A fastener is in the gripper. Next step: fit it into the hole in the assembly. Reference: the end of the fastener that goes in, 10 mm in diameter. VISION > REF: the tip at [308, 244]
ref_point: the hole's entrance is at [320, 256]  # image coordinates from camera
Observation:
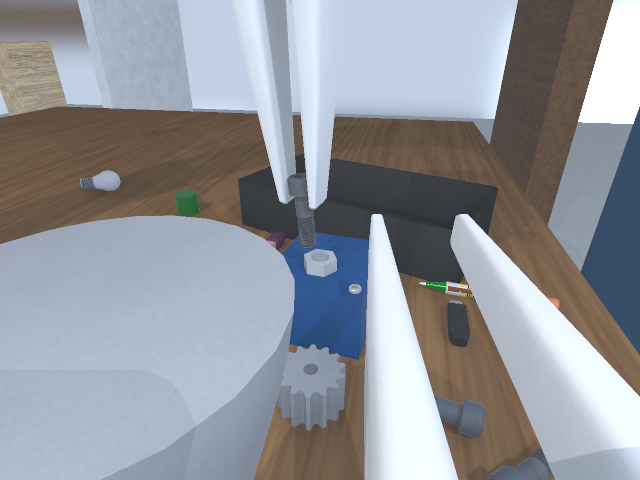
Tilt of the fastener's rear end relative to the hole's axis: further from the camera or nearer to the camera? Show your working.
If it were straight, the fastener would be seen about 62° from end-on
It's seen about 65° from end-on
Its rear end leans 65 - 62 = 3° further from the camera, so its tip points nearer to the camera
=> Further

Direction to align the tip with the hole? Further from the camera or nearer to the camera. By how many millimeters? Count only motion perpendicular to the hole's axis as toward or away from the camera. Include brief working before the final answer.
Tip at [308, 244], hole at [320, 256]
Gap along the axis ≈ 6.7 mm
Pushed straight in, it lands at [308, 254]
Its miss has a component of 2.3 px further from the camera
Scale that way ≈ 0.83 px/mm
Offset = 2.3 / 0.83 = 2.8 mm
=> Nearer, 2.8 mm

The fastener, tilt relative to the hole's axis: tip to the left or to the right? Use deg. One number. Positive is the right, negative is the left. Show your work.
Tip at [308, 244]
30 mm back along its center line: [303, 196]
If it were straight, that would be at [307, 197]
The difference has a component of 4.7 px to the left
At about 1.79 px/mm, that's 4.7 / 1.79 = 2.6 mm
Its rear end leans asin(2.6 / 30) = 5° that way, so its tip points to the right
=> 5
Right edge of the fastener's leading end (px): [316, 244]
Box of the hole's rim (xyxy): [310, 252, 329, 261]
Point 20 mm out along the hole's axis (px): [320, 226]
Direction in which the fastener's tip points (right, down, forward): [0.09, 0.91, 0.41]
